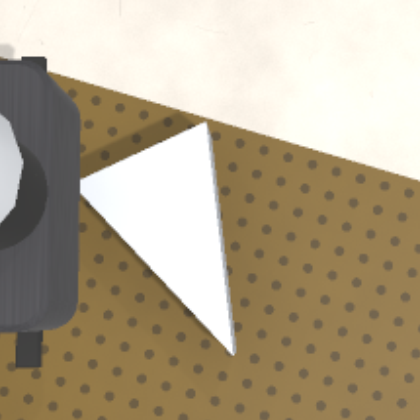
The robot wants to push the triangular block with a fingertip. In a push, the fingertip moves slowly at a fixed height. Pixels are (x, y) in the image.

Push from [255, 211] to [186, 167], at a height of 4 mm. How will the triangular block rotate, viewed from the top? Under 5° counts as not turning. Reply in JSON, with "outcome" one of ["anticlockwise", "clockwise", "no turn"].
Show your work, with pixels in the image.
In the image, it goes mostly left.
The center of mass is at [174, 223]. Projected to the push's height, it's at [178, 226].
The push's line passes above the center of mass.
Pushing left, above the center of mass, turns it counterclockwise.
Answer: {"outcome": "anticlockwise"}
